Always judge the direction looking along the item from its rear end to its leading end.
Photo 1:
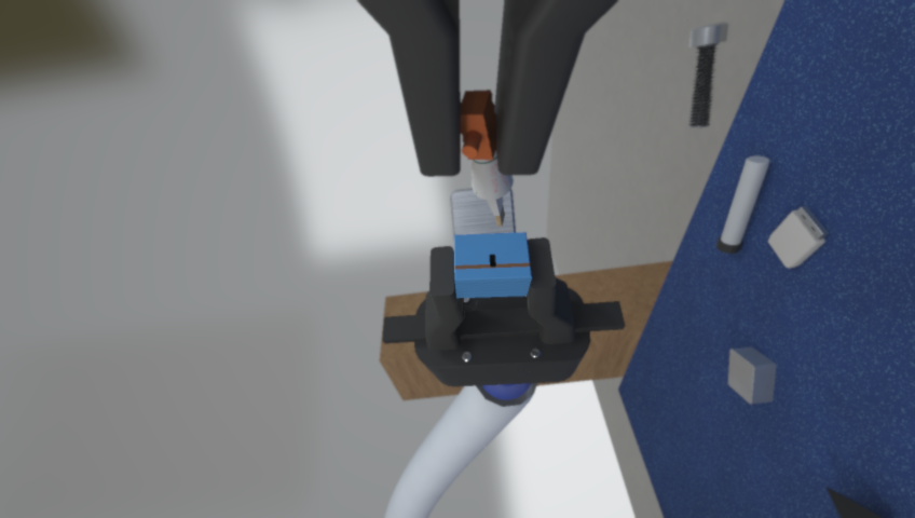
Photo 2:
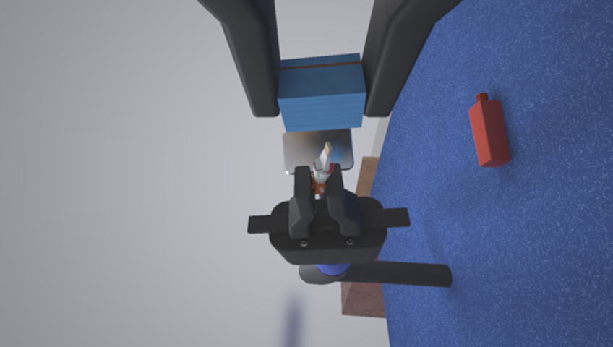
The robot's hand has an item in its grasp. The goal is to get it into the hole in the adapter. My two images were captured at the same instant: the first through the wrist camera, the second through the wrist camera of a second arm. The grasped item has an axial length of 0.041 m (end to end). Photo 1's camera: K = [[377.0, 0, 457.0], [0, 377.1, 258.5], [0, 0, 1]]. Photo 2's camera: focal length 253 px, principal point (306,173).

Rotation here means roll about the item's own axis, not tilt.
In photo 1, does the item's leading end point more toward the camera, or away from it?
Away
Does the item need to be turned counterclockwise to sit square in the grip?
Yes
